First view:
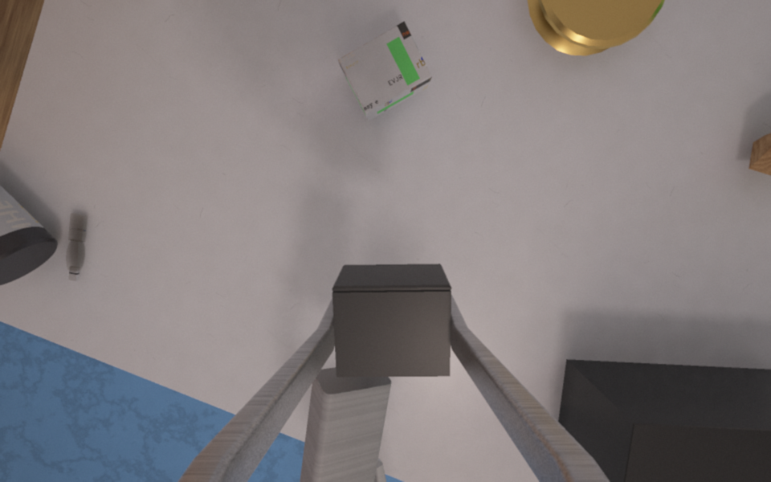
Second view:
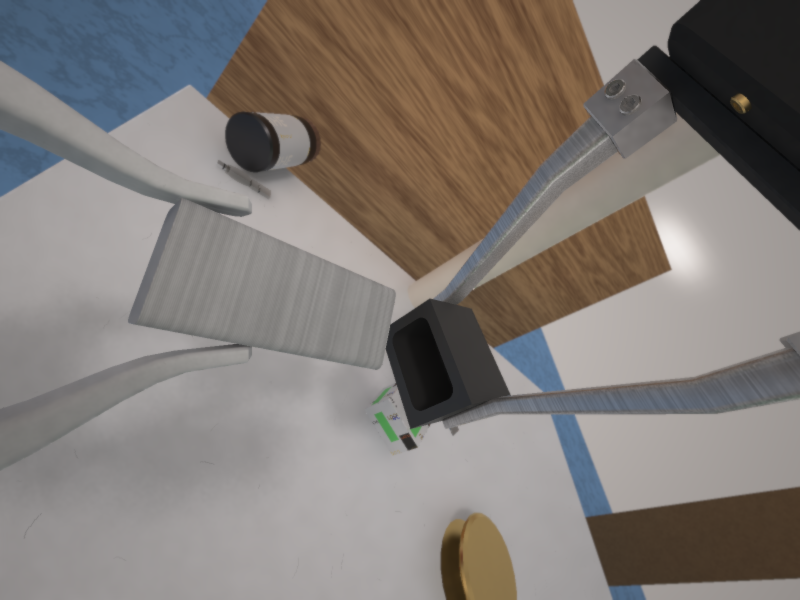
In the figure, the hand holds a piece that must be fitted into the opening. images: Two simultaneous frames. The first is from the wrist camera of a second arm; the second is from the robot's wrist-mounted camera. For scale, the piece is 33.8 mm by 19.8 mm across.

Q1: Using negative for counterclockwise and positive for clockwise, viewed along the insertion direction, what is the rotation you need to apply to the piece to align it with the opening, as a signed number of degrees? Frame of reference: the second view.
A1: -30°

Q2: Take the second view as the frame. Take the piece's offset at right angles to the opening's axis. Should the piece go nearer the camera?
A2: Yes

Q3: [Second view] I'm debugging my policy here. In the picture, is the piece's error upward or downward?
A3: Upward

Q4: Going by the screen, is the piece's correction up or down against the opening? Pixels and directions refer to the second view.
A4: The correction is down on the screen.

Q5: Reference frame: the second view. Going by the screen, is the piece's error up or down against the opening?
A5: The error is up on the screen.

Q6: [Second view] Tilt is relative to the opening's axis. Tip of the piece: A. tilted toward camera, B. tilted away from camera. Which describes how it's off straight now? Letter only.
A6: A

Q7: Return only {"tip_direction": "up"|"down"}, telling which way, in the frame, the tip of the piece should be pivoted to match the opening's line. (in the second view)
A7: {"tip_direction": "up"}

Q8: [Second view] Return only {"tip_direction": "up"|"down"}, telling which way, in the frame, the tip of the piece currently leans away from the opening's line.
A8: {"tip_direction": "down"}
